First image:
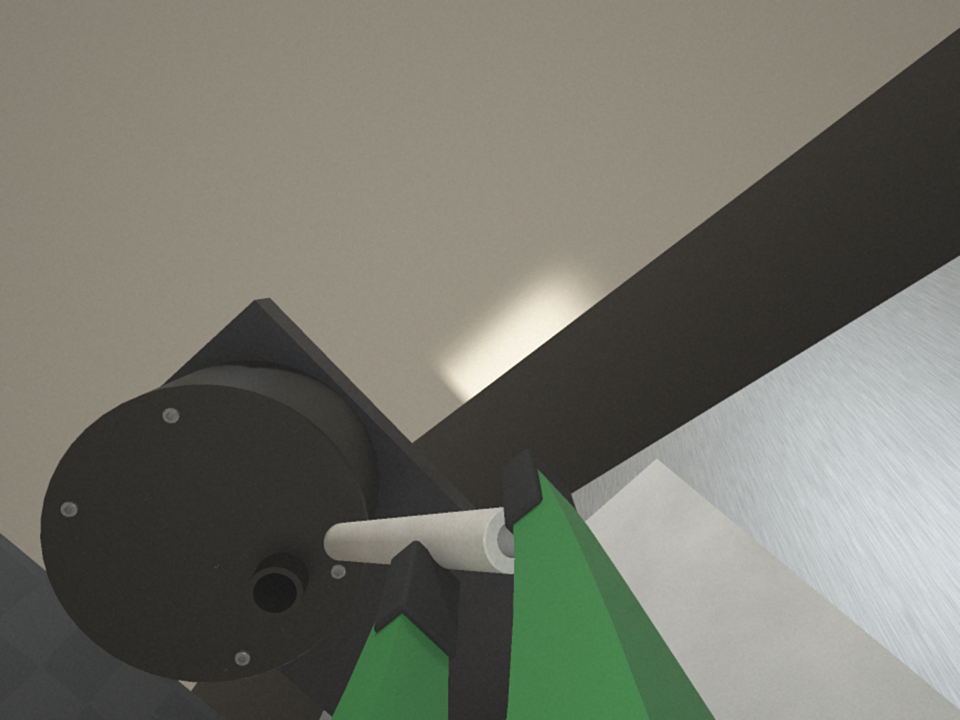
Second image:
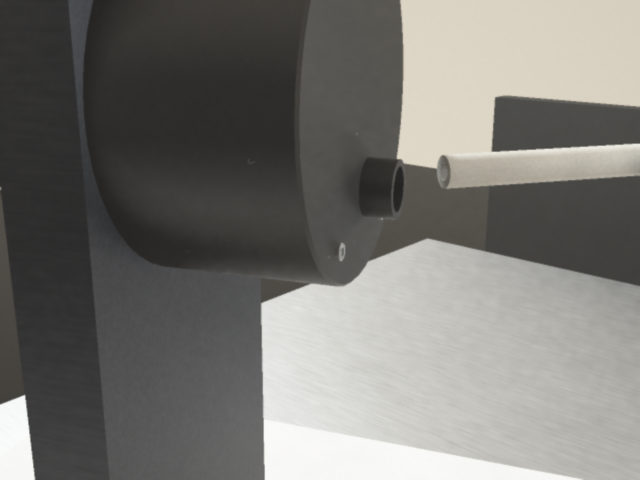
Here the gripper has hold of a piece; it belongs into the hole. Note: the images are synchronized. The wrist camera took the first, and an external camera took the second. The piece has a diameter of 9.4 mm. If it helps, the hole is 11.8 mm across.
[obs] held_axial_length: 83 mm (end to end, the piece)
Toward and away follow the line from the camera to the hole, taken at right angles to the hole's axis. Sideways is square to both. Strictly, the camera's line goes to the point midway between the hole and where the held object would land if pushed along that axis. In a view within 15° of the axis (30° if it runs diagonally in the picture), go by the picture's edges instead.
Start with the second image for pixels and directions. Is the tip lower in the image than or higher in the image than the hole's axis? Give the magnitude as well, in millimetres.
5.5 mm higher

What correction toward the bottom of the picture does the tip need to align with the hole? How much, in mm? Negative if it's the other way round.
5.5

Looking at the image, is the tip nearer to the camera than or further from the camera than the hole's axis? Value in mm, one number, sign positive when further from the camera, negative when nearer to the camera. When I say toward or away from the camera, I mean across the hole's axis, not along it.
25.5

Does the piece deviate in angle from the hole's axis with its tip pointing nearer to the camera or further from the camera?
nearer

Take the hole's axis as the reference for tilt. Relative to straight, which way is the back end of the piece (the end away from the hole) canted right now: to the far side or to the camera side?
Far side

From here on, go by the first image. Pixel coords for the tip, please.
[341, 541]

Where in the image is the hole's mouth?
[274, 593]

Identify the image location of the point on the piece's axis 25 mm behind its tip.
[374, 541]

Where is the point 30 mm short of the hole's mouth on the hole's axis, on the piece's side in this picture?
[243, 663]

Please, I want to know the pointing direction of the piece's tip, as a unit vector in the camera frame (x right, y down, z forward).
[-0.49, 0.26, 0.83]

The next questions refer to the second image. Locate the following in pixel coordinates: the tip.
[443, 171]

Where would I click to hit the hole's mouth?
[398, 189]

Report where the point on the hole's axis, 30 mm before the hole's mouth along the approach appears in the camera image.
[519, 198]

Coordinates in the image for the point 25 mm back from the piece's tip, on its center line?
[524, 166]

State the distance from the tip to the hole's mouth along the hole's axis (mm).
6.8

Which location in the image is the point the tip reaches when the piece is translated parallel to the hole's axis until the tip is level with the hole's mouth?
[419, 170]

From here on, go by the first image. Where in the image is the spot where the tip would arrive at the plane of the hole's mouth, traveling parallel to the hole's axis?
[344, 530]

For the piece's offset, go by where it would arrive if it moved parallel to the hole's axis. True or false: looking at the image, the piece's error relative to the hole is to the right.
True

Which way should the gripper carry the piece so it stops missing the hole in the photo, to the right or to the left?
It should carry it to the left.
